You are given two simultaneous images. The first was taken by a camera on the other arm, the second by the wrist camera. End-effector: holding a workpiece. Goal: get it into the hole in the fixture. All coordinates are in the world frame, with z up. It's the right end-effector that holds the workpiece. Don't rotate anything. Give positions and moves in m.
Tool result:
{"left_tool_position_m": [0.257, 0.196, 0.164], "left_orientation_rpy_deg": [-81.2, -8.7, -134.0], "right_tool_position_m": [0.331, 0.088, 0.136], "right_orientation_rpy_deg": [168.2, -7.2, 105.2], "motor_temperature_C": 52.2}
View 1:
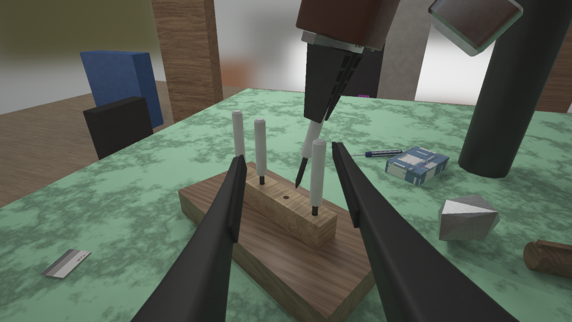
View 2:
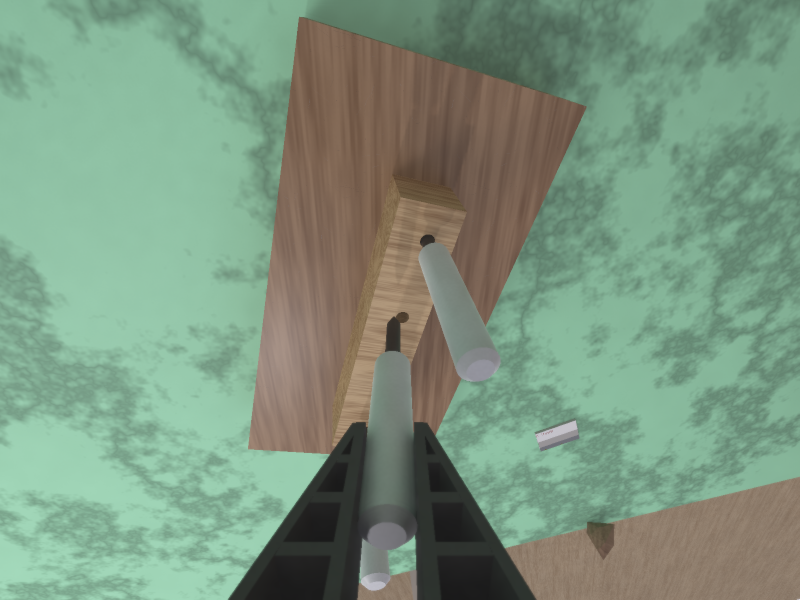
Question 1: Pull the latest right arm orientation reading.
[168.2, -7.2, 105.2]

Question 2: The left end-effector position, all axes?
[0.257, 0.196, 0.164]
